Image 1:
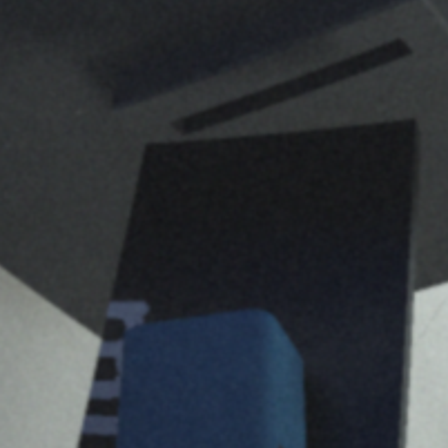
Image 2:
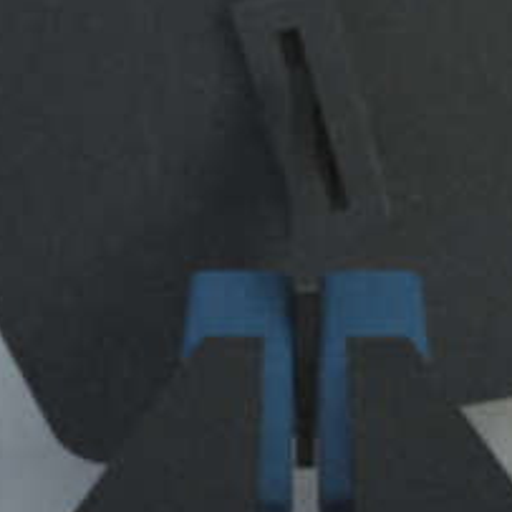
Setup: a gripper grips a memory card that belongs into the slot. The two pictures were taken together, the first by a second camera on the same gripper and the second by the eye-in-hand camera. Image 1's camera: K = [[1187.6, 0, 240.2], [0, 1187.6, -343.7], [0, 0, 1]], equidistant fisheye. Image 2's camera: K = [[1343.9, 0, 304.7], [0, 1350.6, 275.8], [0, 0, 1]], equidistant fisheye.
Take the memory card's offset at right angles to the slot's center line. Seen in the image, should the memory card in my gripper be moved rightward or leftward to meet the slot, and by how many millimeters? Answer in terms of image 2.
Rightward, 1.3 mm
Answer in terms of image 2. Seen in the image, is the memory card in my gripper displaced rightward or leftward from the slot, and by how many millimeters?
Leftward, 1.3 mm
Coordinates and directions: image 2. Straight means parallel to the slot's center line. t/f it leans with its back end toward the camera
false
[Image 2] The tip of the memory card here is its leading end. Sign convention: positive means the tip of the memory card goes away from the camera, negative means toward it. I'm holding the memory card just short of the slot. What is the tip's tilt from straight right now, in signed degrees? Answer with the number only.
-5
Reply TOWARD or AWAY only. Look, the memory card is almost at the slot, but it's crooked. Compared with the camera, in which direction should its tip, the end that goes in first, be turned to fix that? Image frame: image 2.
AWAY
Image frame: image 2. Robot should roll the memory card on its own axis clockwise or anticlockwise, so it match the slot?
anticlockwise
